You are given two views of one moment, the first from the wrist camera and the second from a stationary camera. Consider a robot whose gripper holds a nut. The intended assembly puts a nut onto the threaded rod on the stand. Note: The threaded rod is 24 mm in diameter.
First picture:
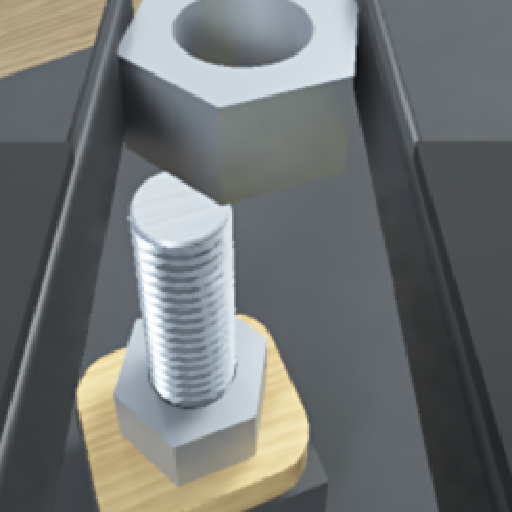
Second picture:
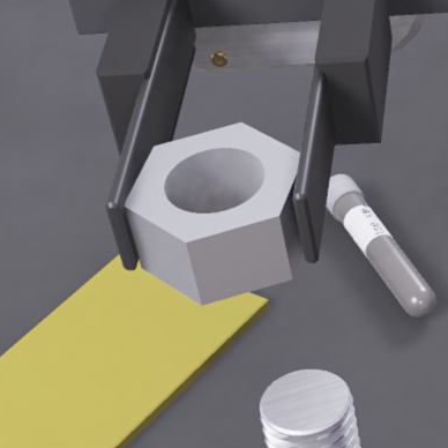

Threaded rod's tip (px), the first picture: (179, 204)
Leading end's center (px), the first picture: (243, 119)
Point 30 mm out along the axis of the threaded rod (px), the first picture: (172, 103)
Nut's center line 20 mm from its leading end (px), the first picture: (243, 28)
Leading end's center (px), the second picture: (229, 243)
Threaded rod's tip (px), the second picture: (304, 399)
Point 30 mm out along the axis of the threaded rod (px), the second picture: (287, 310)
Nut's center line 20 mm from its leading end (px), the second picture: (214, 181)
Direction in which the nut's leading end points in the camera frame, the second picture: [0.11, 0.76, 0.64]
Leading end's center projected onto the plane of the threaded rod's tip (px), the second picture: (254, 359)
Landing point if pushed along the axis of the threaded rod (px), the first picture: (245, 258)

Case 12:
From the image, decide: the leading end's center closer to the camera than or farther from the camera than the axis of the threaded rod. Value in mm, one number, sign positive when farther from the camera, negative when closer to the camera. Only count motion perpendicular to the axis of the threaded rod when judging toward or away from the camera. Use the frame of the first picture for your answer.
-16.3

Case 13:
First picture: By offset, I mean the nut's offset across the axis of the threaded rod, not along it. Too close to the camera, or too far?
Too close.

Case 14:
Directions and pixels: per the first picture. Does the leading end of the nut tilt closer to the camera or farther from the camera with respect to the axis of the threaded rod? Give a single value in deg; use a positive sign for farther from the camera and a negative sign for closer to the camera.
-2

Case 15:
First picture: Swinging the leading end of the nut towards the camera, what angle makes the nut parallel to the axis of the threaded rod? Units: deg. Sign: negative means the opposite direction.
-2

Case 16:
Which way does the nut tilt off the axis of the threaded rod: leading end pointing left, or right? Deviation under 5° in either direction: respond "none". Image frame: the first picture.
none

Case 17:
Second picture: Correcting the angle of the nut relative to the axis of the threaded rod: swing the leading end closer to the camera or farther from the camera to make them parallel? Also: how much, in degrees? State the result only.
Closer, 2°
